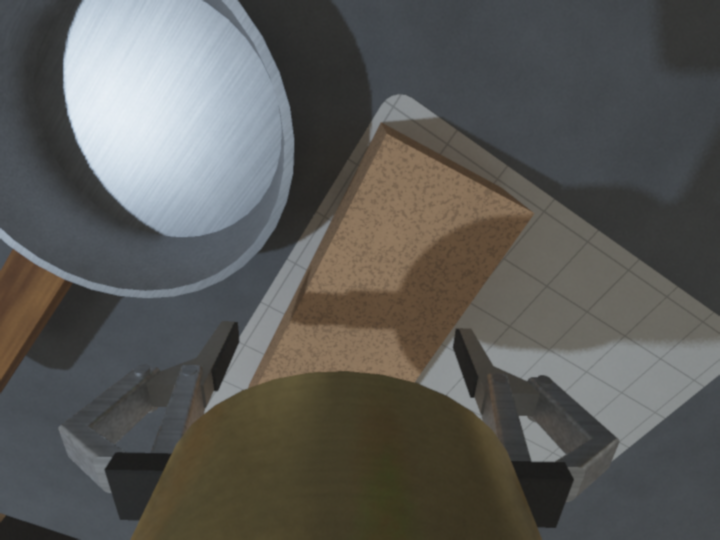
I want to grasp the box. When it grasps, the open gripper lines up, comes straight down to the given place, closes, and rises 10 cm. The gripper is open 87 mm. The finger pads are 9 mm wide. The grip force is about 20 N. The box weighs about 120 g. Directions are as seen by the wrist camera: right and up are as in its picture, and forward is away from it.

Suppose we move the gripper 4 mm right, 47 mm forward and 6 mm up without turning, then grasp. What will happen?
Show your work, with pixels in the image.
Open fingertips: [272, 307] and [440, 312]
Their height above the table: 15 mm
Way in: clear.
The fingers overlap it by 26 mm from their tips.
Width at the pads: 77 mm
Once gripped, the pads press on it about 25° from head-on.
Weight: about 120 g
Center of mass: [362, 316], 1 mm horizontally from the middle of where it's gripped
The pads can hold that.
Answer: It's held firmly, and lifts cleanly.
